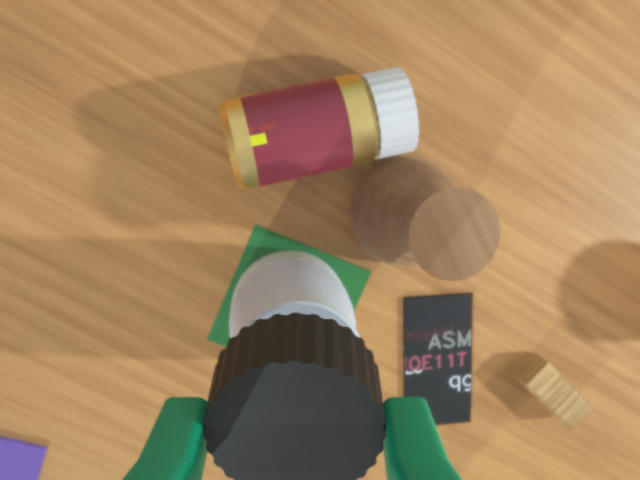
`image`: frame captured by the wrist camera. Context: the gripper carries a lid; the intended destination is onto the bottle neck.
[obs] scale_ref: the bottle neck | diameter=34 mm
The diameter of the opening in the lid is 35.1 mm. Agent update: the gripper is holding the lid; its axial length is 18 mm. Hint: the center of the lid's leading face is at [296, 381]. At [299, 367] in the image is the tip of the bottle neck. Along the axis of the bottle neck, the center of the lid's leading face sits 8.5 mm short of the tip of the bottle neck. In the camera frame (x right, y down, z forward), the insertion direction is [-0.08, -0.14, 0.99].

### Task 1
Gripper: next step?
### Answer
Tilt the lid's rear end 7 degrees to the right and 18 degrees toward the viewer, pivoting on its leading end. Shift the lid 1.2 mm to the right. Then push it straight on.
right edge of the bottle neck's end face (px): [363, 356]
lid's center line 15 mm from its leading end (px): [294, 426]
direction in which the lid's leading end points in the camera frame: [0.00, -0.46, 0.89]
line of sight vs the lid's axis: 39 degrees
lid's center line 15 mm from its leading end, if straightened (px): [300, 406]
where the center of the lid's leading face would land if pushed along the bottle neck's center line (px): [295, 369]
